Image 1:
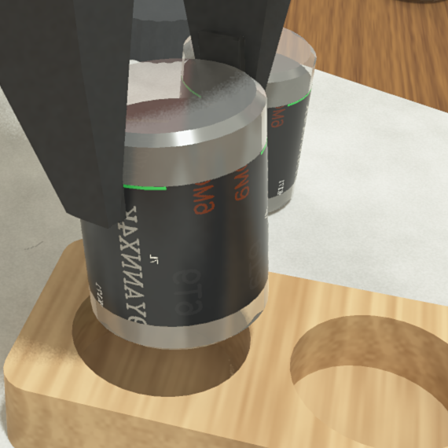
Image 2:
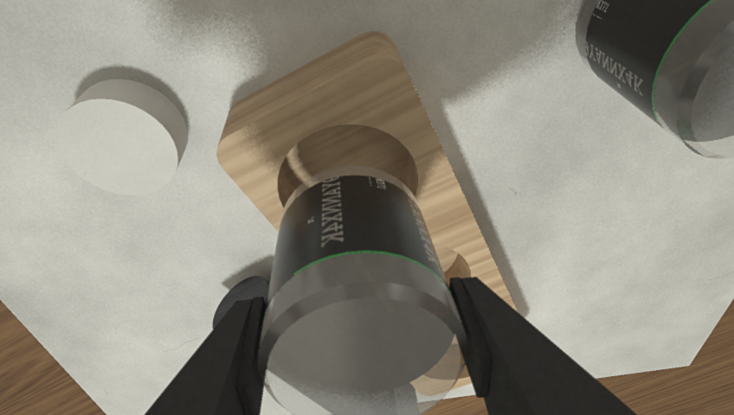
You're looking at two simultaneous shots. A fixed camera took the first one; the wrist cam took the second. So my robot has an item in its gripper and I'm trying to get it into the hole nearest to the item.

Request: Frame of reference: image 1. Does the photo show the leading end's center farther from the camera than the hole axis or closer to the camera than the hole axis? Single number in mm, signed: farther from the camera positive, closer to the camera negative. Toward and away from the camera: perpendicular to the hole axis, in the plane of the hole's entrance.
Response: -2.9
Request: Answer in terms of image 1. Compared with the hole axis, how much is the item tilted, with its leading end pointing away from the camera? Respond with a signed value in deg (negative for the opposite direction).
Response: -4.4
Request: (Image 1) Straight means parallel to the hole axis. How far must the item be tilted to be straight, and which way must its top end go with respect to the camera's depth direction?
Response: 4.4 degrees, top end toward the camera
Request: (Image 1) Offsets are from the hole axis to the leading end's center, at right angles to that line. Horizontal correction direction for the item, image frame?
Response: left
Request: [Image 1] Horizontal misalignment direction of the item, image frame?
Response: right
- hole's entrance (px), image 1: (161, 330)
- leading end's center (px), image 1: (179, 298)
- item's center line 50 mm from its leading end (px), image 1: (165, 106)
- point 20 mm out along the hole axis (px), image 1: (165, 268)
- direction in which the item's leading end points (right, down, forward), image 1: [0.10, 0.86, 0.51]
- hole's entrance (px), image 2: (348, 187)
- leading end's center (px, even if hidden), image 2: (351, 226)
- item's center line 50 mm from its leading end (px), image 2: (364, 358)
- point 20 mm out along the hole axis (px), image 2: (353, 229)
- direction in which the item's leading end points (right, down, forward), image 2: [-0.08, -0.50, 0.86]
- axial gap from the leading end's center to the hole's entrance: 13.4 mm
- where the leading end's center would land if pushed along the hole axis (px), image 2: (348, 199)
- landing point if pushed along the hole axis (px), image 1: (175, 340)
